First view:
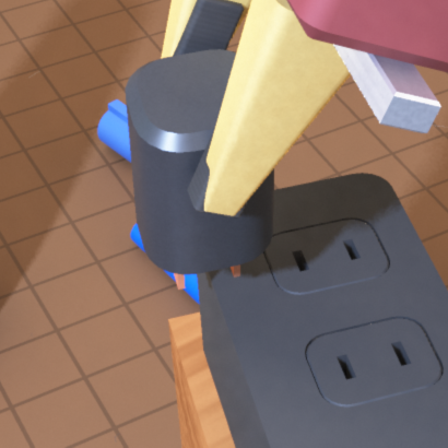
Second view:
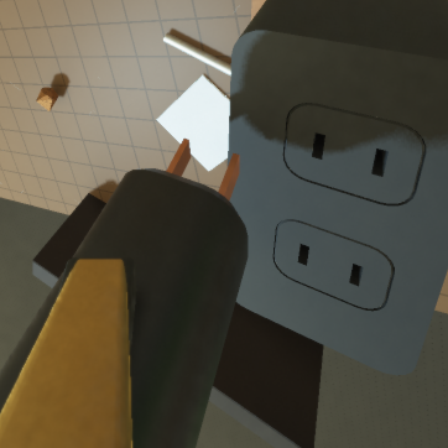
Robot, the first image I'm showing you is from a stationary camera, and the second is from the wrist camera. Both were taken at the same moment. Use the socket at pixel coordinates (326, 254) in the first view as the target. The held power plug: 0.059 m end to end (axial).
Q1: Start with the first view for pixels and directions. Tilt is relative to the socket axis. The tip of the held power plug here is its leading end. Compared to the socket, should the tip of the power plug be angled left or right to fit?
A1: Right.

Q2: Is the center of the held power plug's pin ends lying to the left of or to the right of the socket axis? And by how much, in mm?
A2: Left, 27.9 mm

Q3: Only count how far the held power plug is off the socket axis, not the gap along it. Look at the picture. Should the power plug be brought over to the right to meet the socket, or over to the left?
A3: right

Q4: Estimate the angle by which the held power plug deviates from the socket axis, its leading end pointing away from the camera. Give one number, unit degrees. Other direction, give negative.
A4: 9

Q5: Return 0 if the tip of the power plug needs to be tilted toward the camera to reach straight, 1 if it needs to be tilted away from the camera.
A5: 0

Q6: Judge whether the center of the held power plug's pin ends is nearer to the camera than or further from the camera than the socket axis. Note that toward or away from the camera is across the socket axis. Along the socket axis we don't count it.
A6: Nearer

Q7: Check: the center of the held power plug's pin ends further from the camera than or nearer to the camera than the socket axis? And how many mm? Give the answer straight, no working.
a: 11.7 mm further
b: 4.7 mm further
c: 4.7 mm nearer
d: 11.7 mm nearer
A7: d
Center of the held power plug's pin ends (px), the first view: [206, 273]
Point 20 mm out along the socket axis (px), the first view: [325, 191]
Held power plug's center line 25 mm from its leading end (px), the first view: [203, 201]
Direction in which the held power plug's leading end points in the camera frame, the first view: [-0.09, 0.68, 0.72]
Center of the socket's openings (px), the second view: [348, 154]
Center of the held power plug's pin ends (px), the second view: [211, 153]
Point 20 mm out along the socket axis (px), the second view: [342, 226]
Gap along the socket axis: 7.3 mm
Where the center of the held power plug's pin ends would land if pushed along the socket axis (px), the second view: [221, 135]
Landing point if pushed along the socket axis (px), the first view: [208, 296]

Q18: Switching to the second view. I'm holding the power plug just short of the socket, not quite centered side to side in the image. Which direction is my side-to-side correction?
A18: Rightward.

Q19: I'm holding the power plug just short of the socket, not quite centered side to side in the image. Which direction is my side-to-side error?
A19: Leftward.
